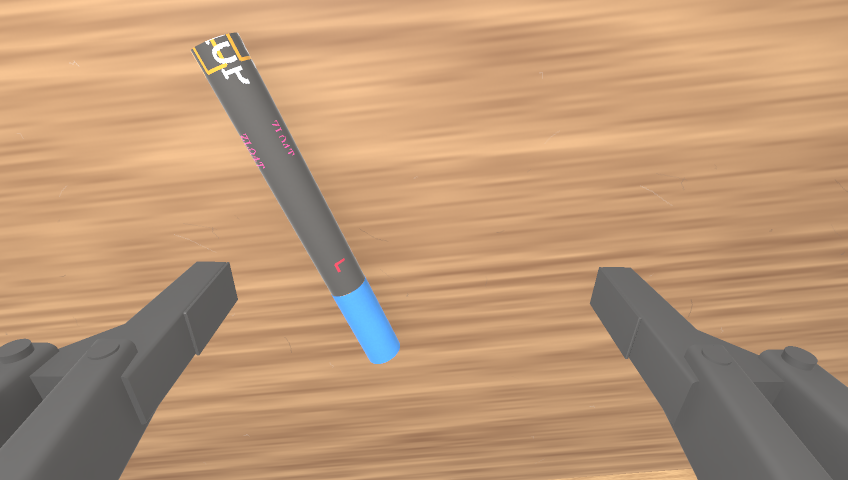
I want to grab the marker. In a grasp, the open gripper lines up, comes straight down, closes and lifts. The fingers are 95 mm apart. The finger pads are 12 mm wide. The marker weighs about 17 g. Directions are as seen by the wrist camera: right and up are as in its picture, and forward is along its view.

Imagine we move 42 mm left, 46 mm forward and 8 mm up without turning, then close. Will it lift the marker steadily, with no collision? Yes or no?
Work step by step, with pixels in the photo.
Open fingertips: [181, 248] and [433, 251]
Their height above the table: 20 mm
Way in: clear.
Between the pads: nothing. They close 4 mm short of it.
Answer: No
